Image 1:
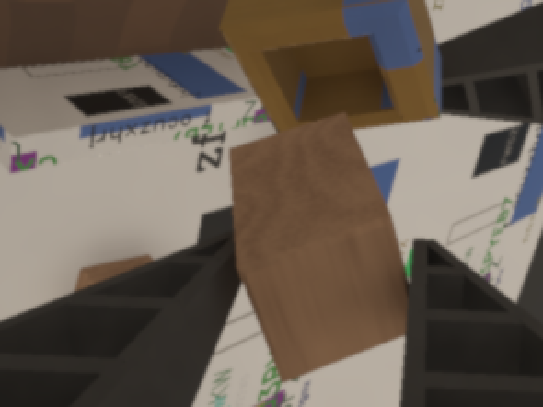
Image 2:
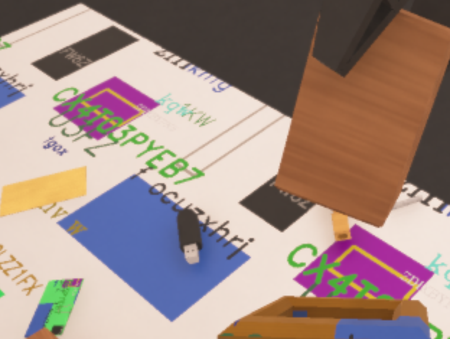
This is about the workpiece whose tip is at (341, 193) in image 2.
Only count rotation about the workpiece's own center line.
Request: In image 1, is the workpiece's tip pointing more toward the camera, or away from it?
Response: Away
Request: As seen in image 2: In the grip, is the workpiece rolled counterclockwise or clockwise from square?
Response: Counterclockwise
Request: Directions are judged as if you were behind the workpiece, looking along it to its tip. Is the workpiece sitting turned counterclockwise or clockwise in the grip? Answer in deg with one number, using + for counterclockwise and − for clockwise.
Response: +14.2
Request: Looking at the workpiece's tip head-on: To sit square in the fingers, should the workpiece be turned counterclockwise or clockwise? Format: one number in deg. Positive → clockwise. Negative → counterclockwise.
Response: -14.2
